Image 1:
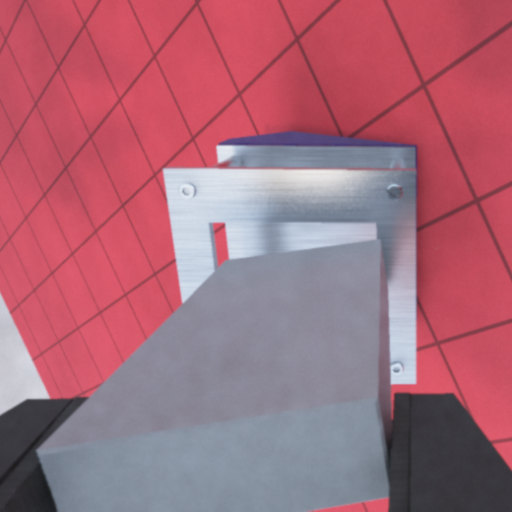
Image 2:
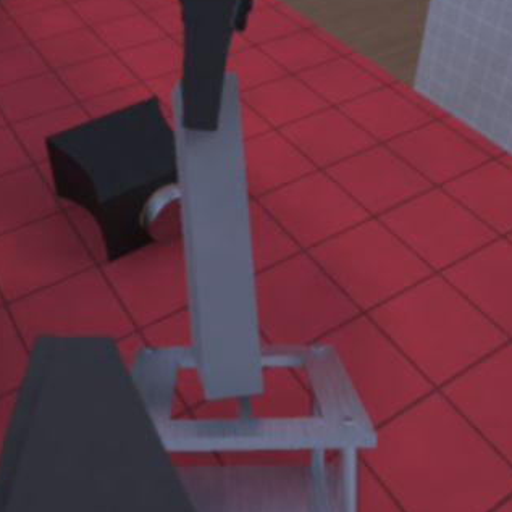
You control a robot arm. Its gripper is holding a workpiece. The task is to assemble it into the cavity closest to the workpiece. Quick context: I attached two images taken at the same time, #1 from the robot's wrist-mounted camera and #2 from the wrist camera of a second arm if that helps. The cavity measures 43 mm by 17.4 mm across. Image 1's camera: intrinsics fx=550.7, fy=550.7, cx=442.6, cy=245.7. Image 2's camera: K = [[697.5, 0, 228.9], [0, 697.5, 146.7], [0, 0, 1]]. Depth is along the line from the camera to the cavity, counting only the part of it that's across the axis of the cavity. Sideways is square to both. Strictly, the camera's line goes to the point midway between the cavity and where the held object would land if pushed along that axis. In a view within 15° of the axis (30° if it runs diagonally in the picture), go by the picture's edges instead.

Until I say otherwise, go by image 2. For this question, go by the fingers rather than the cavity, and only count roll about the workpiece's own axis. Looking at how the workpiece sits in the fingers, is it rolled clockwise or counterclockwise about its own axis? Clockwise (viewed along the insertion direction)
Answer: Counterclockwise

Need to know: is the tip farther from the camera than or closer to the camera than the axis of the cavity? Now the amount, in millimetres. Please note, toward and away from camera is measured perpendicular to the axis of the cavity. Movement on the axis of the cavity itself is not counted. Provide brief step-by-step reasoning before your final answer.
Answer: Image 2: tip at (224, 373), cavity at (205, 385)
Image 1: tip at (309, 275), cavity at (295, 254)
Let g be the gap along the axis, d the offset away from image 2's camera, and s the offset to the right in image 2
s ≈ 5.3 mm
In image 2 it looks 2.9 mm out along the axis: 0.93 g + 0.37 d - 0.01 s = 2.9
In image 1 it looks 5.9 mm across the axis (right is positive): 0.84 d + 0.55 s = 5.9
Solving: g = 1.8 mm, d = 3.6 mm
Answer: 3.6 mm farther

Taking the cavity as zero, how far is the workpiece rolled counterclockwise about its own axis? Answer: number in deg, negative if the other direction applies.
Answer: +7

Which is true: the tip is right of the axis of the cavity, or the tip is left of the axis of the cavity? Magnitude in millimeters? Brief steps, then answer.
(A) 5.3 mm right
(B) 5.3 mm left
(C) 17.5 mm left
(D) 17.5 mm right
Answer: Tip at (224, 373), cavity at (205, 385)
Gap along the axis ≈ 1.8 mm
Pushed straight in, it lands at (224, 379)
Its miss has a component of 19.3 px right
Scale that way ≈ 3.62 px/mm
Offset = 19.3 / 3.62 = 5.3 mm
Answer: A

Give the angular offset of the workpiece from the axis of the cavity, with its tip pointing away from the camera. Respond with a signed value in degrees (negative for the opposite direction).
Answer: -3

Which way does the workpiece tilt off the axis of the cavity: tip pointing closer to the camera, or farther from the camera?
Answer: Closer

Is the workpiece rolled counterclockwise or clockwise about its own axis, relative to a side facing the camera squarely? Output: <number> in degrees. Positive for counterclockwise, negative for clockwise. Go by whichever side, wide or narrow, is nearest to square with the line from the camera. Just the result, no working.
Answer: +6
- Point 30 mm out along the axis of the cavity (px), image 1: (266, 301)
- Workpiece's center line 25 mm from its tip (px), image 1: (294, 309)
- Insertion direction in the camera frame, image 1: [-0.05, -0.32, 0.95]
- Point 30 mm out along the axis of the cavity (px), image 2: (204, 276)
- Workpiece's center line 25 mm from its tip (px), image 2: (217, 284)
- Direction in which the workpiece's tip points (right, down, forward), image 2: [0.08, 1.00, 0.00]
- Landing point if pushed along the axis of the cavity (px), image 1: (310, 272)
